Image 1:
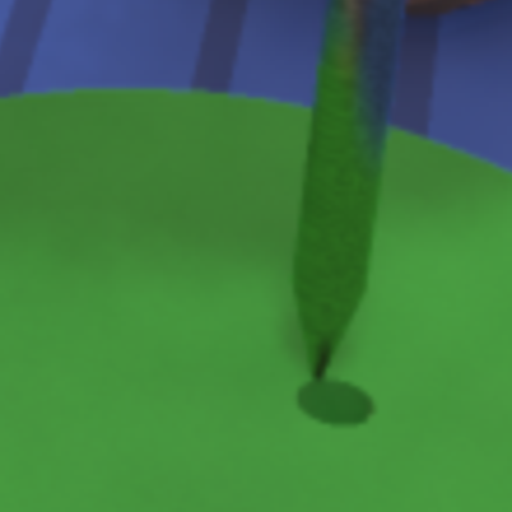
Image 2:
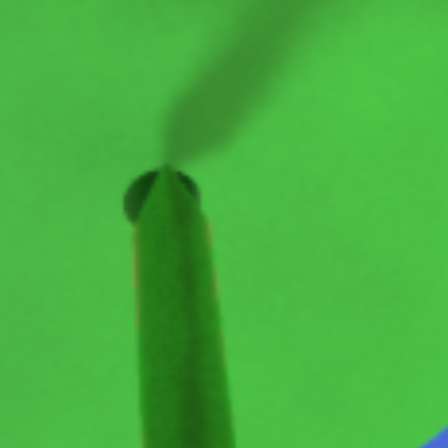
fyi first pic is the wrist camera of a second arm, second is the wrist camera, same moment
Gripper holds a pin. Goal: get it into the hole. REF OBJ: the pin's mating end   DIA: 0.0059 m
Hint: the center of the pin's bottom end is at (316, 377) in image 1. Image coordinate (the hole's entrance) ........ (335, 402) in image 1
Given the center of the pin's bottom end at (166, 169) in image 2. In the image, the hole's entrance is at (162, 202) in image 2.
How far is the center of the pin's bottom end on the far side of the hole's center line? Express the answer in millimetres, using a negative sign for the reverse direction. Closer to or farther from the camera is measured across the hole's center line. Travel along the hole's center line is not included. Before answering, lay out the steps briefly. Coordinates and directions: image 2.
Image 2: tip at (166, 169), hole at (162, 202)
Image 1: tip at (316, 377), hole at (335, 402)
Let g be the gap along the axis, d the offset away from image 2's camera, and s the offset to the right in image 2
s ≈ 0.6 mm
In image 2 it looks -2.4 mm out along the axis: 0.61 g + 0.8 d = -2.4
In image 1 it looks 1.7 mm out along the axis: 0.82 g - 0.41 d + 0.41 s = 1.7
Solving: g = 0.2 mm, d = -3.2 mm
Final answer: -3.2
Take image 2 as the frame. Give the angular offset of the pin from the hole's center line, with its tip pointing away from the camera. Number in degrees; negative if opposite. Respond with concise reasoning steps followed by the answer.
If it were straight, the pin would be seen about 36° from end-on
It's seen about 33° from end-on
Its tail end leans 36 - 33 = 3° toward the camera, so its tip points away from the camera
Final answer: 3
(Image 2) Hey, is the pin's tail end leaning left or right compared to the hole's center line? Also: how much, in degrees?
Left, 1 degree
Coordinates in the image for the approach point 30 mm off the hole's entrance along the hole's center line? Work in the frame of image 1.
(400, 79)
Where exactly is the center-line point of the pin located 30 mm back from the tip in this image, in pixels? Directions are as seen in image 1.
(359, 45)
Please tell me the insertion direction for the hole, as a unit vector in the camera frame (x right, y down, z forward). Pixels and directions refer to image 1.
[-0.05, 0.84, 0.54]
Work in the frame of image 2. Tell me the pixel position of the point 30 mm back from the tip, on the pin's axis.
(187, 436)
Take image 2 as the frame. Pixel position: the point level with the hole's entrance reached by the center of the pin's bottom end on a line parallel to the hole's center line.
(166, 168)
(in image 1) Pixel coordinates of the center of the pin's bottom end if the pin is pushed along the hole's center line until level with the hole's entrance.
(316, 379)
